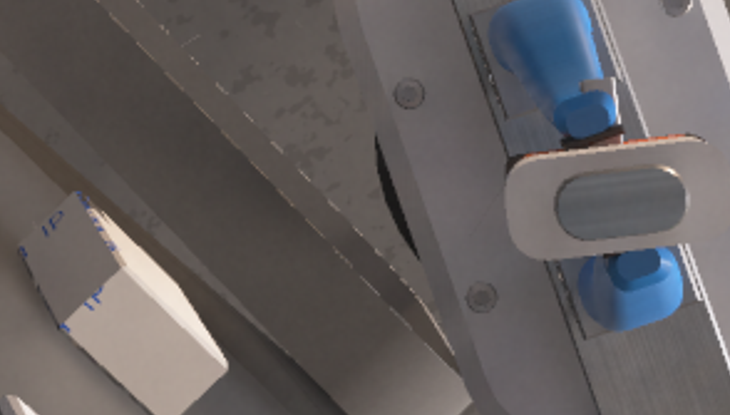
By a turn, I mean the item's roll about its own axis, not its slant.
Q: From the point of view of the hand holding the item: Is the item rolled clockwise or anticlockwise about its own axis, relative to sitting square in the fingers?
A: anticlockwise
